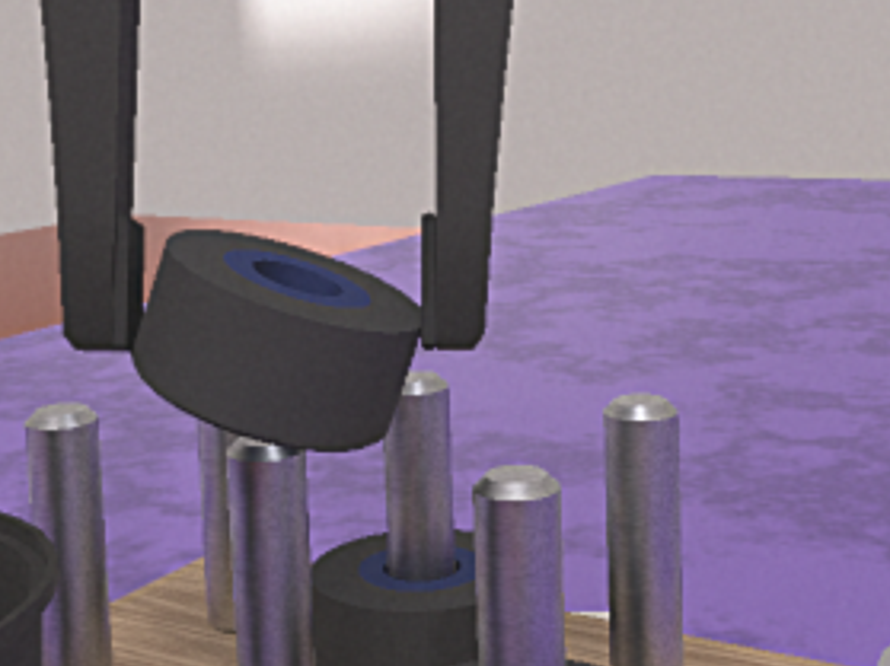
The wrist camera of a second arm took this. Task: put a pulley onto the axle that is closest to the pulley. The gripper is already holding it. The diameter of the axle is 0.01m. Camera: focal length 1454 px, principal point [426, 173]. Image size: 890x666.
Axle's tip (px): [265, 438]
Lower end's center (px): [260, 394]
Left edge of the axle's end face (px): [237, 440]
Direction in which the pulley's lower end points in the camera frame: [-0.31, 0.94, 0.15]
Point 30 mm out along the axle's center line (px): [253, 201]
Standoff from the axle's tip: 6 mm
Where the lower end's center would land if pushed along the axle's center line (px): [262, 439]
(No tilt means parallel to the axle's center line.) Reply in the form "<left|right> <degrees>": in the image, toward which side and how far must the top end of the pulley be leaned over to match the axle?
left 20
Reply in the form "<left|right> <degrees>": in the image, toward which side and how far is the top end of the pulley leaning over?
right 20
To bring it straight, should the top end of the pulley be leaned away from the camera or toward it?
Lean it 6 degrees away from the camera.
